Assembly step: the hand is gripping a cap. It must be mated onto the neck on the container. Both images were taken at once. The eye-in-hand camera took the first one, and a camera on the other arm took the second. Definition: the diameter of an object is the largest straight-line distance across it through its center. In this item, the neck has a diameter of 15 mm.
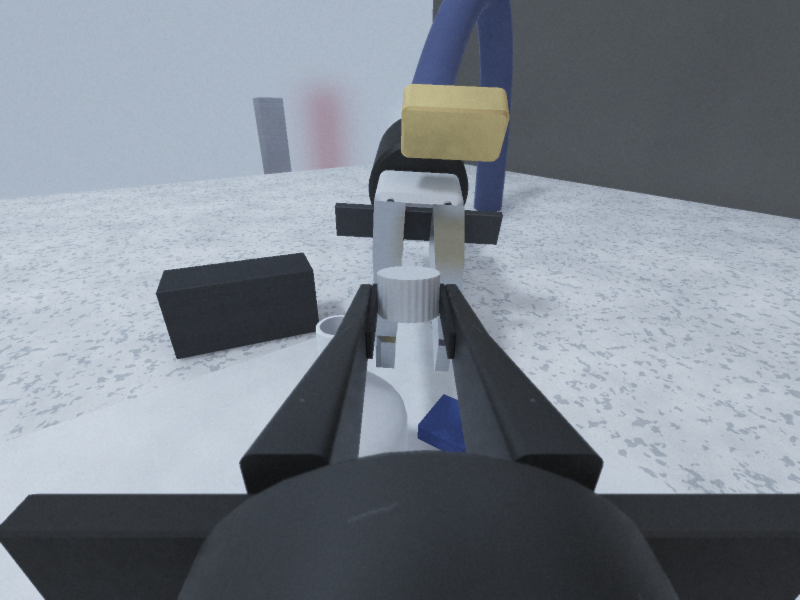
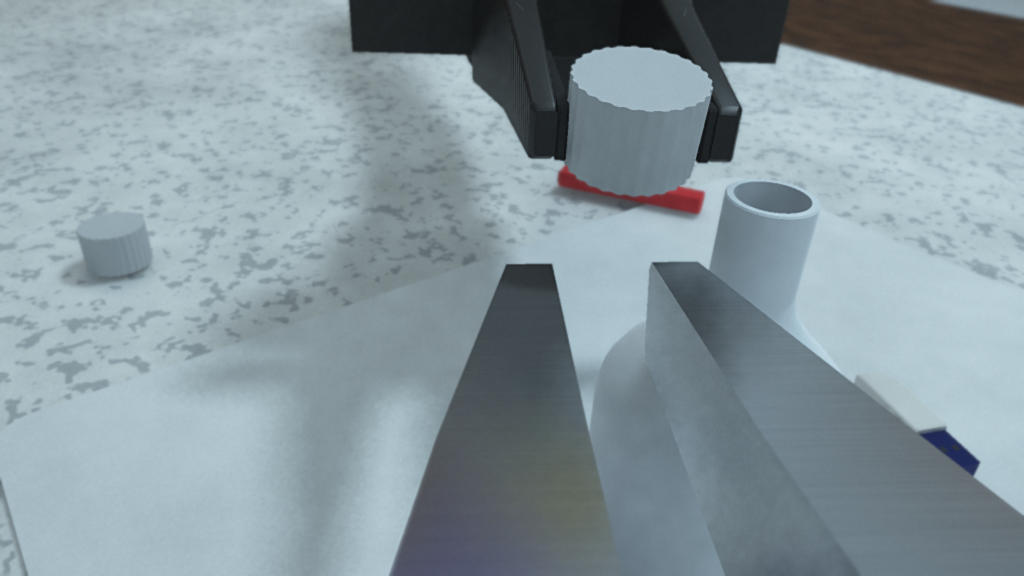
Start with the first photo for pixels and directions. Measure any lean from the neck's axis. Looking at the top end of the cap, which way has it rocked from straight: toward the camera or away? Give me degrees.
Away from the camera, 10°
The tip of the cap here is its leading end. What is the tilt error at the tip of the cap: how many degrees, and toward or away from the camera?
10° toward the camera
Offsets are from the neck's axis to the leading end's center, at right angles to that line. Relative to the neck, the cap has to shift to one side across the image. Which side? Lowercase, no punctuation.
left
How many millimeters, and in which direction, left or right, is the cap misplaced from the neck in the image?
24.1 mm, right
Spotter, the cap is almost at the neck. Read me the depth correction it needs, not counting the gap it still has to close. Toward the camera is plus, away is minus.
-3.0 mm
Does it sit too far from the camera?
No.
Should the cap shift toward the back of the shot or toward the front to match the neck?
Toward the back
